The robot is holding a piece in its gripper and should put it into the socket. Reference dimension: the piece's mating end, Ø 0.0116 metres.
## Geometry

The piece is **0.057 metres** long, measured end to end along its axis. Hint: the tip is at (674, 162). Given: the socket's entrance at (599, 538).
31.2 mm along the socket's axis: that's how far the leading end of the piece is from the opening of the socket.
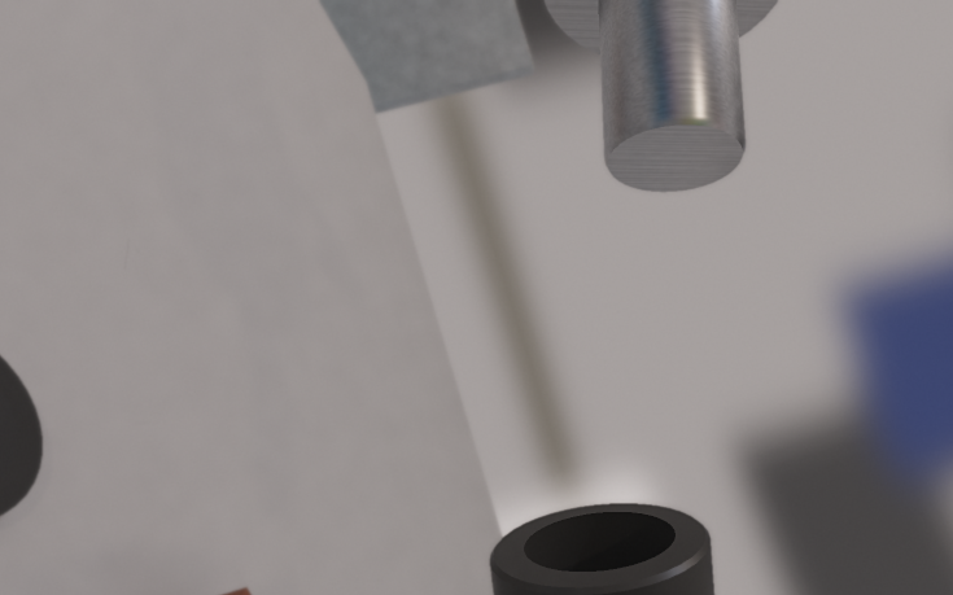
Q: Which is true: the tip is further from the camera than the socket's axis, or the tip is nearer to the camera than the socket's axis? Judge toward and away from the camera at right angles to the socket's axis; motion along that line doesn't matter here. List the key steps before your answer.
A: Tip at (674, 162), socket at (599, 538)
Gap along the axis ≈ 31.2 mm
Pushed straight in, it lands at (700, 524)
Its miss has a component of 6.9 px further from the camera
Scale that way ≈ 4.25 px/mm
Offset = 6.9 / 4.25 = 1.6 mm
Answer: Further
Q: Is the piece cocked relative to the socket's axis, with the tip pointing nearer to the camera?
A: Yes
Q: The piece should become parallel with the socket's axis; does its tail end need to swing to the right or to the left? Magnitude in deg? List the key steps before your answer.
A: Tip at (674, 162)
10 mm back along its center line: (668, 50)
If it were straight, that would be at (665, 32)
The difference has a component of 5.0 px to the right
At about 12.25 px/mm, that's 5.0 / 12.25 = 0.4 mm
Its tail end leans asin(0.4 / 10) = 2° that way, so its tip points to the left
Answer: Left, 2 degrees
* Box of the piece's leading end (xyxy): [607, 125, 742, 192]
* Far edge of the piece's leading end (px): (671, 192)
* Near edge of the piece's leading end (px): (678, 125)
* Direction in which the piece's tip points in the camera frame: [0.04, 0.99, -0.13]
